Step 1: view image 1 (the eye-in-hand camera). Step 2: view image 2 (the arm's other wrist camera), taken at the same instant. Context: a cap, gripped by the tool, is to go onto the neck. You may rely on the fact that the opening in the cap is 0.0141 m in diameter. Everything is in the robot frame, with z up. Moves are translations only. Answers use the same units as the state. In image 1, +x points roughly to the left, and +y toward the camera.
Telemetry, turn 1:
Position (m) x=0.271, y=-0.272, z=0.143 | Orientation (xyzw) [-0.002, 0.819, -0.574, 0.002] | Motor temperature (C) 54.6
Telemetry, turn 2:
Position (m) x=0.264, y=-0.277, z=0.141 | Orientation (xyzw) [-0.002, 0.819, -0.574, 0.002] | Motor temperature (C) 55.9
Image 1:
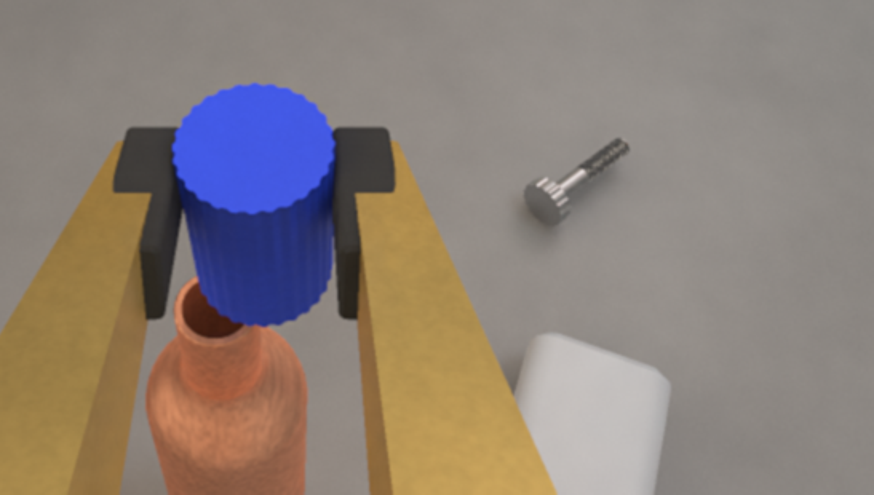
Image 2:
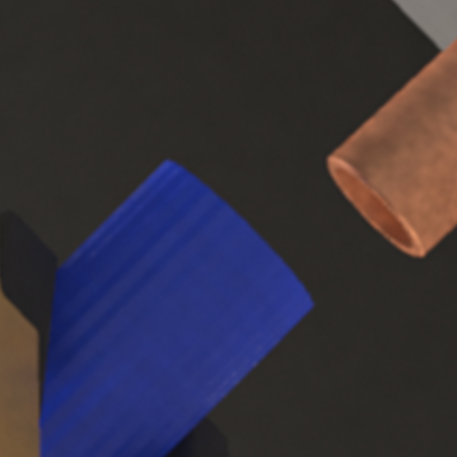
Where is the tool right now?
x=0.264, y=-0.277, z=0.141
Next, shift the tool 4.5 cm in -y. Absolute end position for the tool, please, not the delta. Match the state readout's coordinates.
x=0.264, y=-0.322, z=0.141
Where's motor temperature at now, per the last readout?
55.9 C
